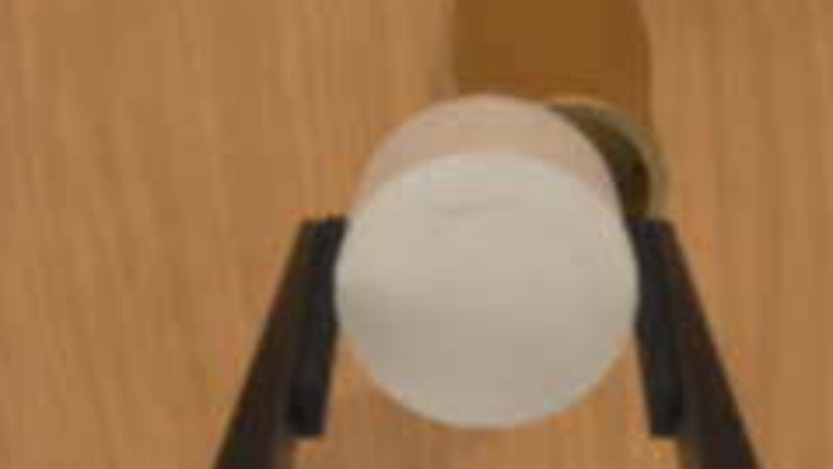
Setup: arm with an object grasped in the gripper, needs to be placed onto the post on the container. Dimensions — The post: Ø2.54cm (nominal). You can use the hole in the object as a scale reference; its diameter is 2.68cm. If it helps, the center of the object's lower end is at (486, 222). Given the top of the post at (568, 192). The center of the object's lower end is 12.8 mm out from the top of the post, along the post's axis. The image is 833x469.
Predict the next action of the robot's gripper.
Swing the object's back end 7° away from the camera, pivoting on its leading end. Move the object 10 mm right and 3 mm away from the camera. Then slide it straight on.
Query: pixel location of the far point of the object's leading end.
(495, 341)
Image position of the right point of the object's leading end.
(617, 212)
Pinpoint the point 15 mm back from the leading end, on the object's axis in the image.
(486, 266)
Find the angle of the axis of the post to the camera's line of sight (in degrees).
25
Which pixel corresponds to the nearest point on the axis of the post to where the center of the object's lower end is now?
(574, 237)
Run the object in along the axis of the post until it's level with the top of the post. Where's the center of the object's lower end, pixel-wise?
(486, 177)
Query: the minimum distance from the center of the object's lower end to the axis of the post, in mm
10
